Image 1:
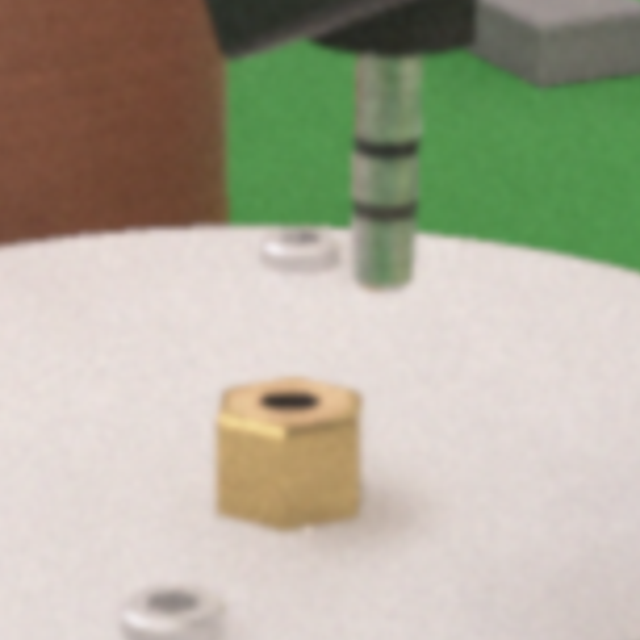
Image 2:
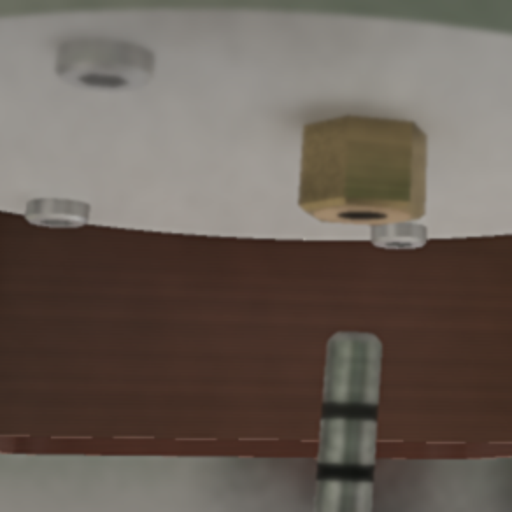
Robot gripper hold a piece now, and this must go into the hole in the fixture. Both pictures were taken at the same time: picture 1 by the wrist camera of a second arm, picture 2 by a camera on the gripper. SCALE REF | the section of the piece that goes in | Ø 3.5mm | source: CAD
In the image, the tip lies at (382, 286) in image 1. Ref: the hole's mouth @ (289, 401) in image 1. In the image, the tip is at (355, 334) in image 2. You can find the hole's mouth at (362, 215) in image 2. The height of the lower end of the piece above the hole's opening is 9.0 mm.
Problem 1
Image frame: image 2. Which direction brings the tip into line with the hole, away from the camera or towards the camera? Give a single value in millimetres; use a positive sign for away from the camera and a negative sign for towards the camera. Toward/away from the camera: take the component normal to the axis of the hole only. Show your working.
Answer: Image 2: tip at (355, 334), hole at (362, 215)
Image 1: tip at (382, 286), hole at (289, 401)
Let g be the gap along the axis, d the offset away from image 2's camera, and s the offset to the right in image 2
s ≈ -0.1 mm
In image 2 it looks 7.5 mm out along the axis: 0.98 g + 0.18 d = 7.5
In image 1 it looks 5.1 mm across the axis (right is positive): -0.65 d - 0.76 s = 5.1
Solving: g = 9.1 mm, d = -7.7 mm
So: 7.7
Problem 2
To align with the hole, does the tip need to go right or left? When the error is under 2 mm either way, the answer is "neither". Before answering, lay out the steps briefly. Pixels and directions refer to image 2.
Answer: Tip at (355, 334), hole at (362, 215)
Gap along the axis ≈ 9.0 mm
Pushed straight in, it lands at (361, 194)
Its miss has a component of 1.6 px left
Scale that way ≈ 14.28 px/mm
Offset = 1.6 / 14.28 = 0.1 mm
So: neither
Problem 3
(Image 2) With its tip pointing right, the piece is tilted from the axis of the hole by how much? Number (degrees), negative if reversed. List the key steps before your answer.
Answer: Tip at (355, 334)
10 mm back along its center line: (343, 504)
If it were straight, that would be at (347, 504)
The difference has a component of 4.6 px left
At about 16.26 px/mm, that's 4.6 / 16.26 = 0.3 mm
Its rear end leans asin(0.3 / 10) = 2° that way, so its tip points right
So: 2
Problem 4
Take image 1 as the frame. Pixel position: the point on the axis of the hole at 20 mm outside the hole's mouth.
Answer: (289, 65)
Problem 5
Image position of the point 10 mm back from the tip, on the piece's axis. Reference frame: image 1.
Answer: (387, 110)
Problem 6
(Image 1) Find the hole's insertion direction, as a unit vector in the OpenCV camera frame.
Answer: [0.02, 0.91, 0.42]
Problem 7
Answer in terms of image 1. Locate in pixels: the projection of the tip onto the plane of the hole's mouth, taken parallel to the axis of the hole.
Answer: (380, 438)
